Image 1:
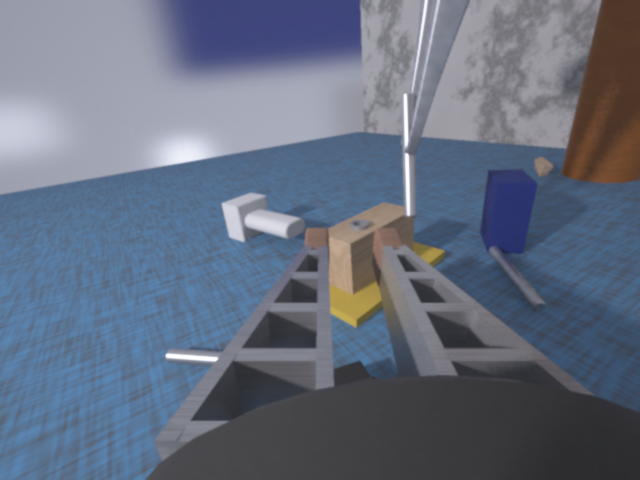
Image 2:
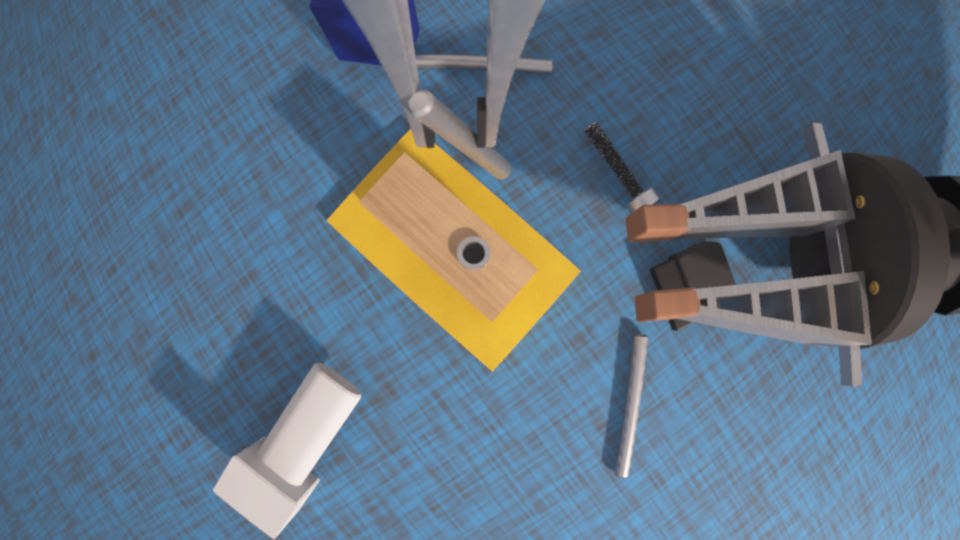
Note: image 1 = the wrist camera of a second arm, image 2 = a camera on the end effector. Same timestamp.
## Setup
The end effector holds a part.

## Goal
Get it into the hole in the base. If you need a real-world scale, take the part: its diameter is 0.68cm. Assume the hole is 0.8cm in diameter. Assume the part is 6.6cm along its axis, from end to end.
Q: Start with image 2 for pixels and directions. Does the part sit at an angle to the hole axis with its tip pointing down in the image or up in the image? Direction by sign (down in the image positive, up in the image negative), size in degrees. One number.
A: 0
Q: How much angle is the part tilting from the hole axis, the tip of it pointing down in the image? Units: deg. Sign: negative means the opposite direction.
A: 0
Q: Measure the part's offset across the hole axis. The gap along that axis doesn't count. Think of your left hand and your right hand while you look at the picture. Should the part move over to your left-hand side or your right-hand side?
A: It should move over to the left-hand side.
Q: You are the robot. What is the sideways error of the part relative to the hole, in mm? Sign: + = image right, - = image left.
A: +10.0 mm
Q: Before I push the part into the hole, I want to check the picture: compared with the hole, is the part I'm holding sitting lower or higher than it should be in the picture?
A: higher
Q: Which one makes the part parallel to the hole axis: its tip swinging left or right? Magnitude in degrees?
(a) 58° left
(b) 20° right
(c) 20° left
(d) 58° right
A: c
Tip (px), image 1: (410, 217)
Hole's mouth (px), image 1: (359, 223)
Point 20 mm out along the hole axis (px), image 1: (357, 190)
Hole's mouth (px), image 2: (473, 252)
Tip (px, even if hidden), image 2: (502, 170)
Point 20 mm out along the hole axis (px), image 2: (473, 246)
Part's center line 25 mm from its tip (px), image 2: (478, 150)
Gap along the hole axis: 6.0 mm
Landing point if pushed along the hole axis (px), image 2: (501, 174)
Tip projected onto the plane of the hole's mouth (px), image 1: (410, 227)
